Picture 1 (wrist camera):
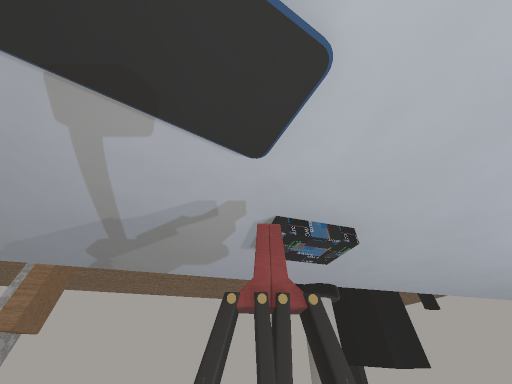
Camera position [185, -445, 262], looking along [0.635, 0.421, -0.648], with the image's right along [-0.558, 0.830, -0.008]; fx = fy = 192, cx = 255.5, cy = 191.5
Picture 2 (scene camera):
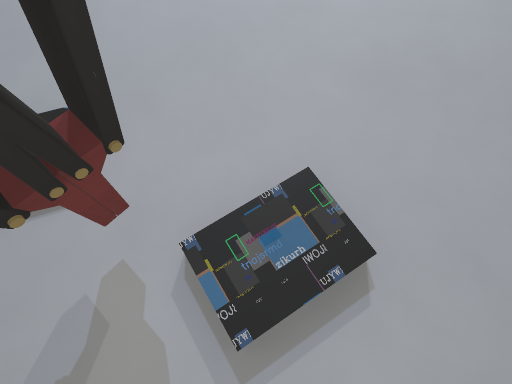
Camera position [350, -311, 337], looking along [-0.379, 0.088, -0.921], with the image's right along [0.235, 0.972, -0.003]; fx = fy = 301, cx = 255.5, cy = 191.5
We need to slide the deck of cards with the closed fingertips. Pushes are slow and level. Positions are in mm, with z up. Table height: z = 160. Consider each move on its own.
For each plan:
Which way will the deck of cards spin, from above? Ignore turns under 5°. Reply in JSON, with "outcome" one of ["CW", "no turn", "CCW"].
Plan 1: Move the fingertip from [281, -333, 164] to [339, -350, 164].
{"outcome": "CCW"}
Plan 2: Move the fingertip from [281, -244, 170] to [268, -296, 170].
{"outcome": "CCW"}
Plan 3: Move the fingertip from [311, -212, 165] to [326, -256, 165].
{"outcome": "CW"}
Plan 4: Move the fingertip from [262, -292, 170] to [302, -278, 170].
{"outcome": "CW"}
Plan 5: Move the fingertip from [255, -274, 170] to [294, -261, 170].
{"outcome": "CW"}
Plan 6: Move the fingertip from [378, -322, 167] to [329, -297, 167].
{"outcome": "CW"}
